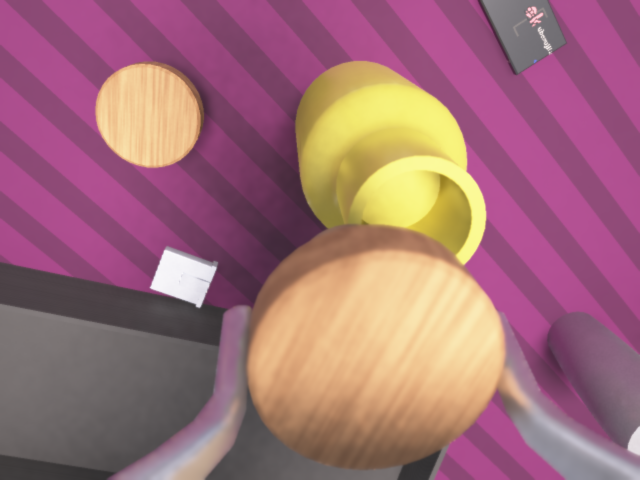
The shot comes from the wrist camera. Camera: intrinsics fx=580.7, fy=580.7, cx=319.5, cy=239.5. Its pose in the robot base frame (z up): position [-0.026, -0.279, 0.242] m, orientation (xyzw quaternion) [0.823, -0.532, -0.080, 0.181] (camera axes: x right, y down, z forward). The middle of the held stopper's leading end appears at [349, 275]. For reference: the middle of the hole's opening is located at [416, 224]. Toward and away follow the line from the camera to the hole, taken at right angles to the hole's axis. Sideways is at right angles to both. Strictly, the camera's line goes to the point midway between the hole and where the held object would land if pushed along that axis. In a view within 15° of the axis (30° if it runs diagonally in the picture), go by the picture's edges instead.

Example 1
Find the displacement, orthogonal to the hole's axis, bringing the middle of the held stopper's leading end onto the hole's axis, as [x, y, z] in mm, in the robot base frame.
[7.3, -17.7, 0.0]

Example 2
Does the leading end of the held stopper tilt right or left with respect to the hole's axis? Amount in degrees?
Left, 1°

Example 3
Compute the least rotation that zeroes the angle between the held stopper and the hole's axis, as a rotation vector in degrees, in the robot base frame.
[-1, -1, 0]

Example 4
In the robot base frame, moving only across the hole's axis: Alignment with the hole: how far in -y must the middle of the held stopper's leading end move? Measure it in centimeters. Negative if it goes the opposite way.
1.77

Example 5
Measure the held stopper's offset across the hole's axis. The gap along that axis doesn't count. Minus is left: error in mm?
-17.2 mm

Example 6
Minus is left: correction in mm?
17.2 mm

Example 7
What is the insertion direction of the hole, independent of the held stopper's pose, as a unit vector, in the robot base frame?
[0.00, 0.00, -1.00]

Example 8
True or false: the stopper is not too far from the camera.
True

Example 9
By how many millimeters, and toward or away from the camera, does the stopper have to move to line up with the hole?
8.3 mm away from the camera.

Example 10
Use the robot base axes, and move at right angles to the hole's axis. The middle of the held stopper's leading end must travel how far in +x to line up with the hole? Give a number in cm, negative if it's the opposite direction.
0.73

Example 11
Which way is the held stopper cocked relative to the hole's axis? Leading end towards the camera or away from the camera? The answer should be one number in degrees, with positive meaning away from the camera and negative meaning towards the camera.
-1

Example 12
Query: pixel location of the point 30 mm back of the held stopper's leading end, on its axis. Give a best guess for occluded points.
[377, 367]

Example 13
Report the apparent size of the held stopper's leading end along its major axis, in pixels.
110 px

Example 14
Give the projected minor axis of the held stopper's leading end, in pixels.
98 px

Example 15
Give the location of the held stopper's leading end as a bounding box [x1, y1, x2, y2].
[294, 224, 403, 323]

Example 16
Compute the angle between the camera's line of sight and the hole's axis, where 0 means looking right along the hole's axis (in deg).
25°

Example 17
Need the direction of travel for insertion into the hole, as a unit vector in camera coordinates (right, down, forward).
[-0.06, -0.38, 0.92]

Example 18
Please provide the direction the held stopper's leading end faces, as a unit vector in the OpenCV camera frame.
[-0.09, -0.38, 0.92]

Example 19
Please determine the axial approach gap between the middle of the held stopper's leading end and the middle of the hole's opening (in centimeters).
2.81 cm

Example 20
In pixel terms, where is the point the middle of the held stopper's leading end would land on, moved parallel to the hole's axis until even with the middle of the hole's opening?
[336, 222]
